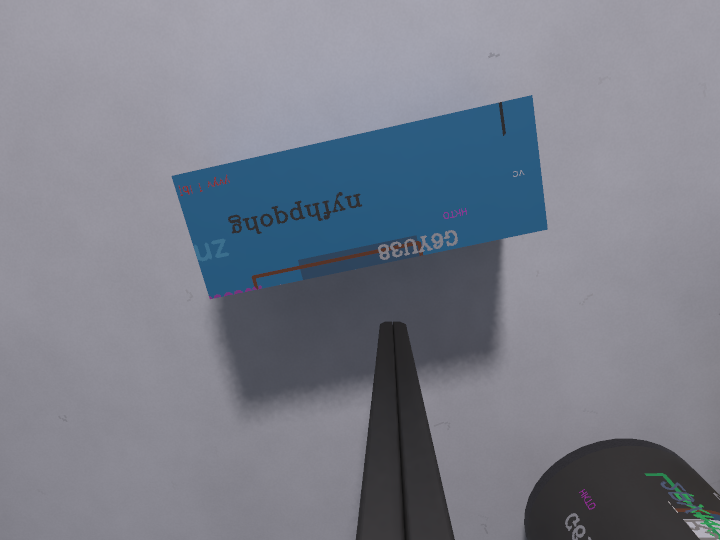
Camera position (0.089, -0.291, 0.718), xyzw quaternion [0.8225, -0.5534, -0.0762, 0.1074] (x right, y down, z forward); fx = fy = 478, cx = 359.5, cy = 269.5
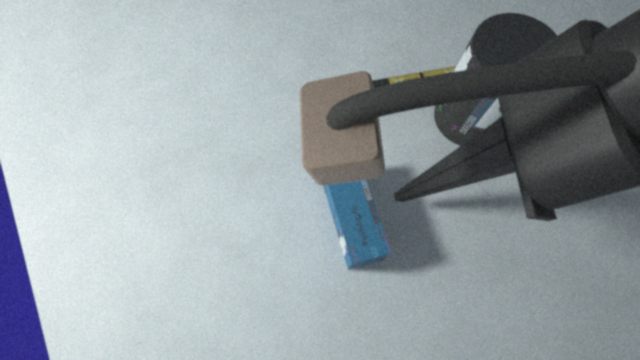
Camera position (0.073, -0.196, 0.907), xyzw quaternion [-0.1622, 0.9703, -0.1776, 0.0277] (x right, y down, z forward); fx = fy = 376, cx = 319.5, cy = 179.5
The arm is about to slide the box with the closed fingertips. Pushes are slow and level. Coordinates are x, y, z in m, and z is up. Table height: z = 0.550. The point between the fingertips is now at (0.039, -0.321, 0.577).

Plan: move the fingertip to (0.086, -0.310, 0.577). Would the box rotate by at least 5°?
Yes

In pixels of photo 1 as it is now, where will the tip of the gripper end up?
(421, 177)

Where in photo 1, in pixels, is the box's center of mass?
(362, 194)
